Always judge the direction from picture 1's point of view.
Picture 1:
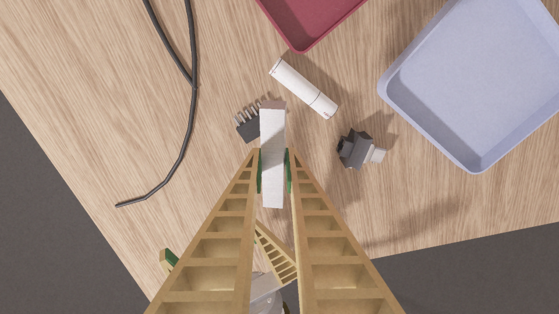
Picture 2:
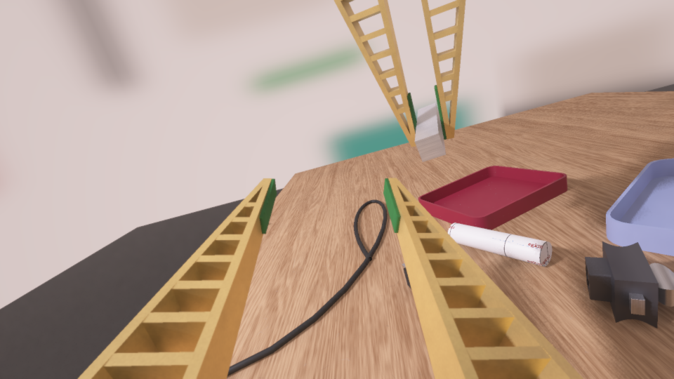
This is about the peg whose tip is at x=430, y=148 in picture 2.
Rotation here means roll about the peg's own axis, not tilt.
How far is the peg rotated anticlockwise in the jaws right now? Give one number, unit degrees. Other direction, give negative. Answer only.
-7
